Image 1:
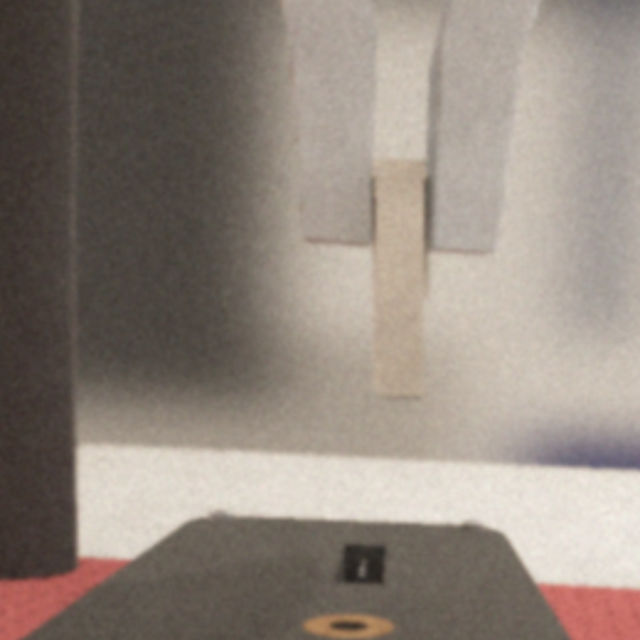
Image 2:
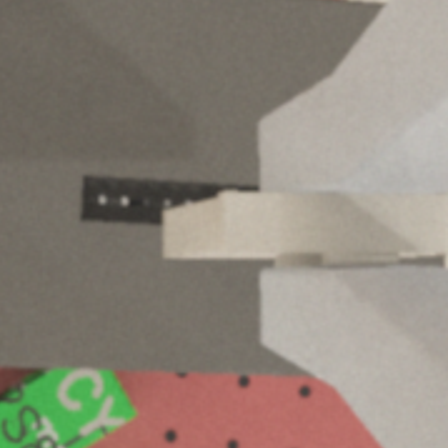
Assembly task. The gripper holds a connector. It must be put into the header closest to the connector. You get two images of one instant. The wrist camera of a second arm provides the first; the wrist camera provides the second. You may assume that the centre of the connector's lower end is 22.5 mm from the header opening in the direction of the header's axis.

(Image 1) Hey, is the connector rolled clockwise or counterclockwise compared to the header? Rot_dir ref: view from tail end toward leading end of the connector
Counterclockwise

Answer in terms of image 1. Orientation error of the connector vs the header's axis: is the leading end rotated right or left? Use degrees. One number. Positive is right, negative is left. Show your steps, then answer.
Leading end at (397, 393)
20 mm back along its center line: (395, 239)
If it were straight, that would be at (402, 240)
The difference has a component of 7.3 px left
At about 7.66 px/mm, that's 7.3 / 7.66 = 1.0 mm
Its tail end leans asin(1.0 / 20) = 3° that way, so its leading end points right
Final answer: +3

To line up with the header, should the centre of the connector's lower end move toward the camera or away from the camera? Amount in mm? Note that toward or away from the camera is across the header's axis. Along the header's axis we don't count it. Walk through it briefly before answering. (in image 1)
Image 1: leading end at (397, 393), header at (362, 562)
Image 2: leading end at (272, 235), header at (181, 203)
Let g be the gap along the axis, d the offset away from image 1's camera, and s the offset to the right in image 1
s ≈ 4.0 mm
In image 1 it looks 23.0 mm out along the axis: 0.98 g + 0.19 d = 23.0
In image 2 it looks 10.6 mm out along the axis: 0.28 g + 0.96 d - 0.1 s = 10.6
Solving: g = 22.5 mm, d = 4.9 mm
Final answer: Toward, 4.9 mm

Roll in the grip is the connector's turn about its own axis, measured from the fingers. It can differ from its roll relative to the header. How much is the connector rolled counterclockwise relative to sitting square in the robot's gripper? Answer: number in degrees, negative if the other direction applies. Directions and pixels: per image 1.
-1
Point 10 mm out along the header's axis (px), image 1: (364, 488)
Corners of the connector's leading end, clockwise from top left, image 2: (162, 211), (379, 213), (380, 258), (163, 258)
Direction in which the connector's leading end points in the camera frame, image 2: [-0.16, 0.05, 0.99]
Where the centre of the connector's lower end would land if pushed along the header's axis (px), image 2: (215, 234)
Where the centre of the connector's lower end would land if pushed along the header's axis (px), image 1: (391, 556)
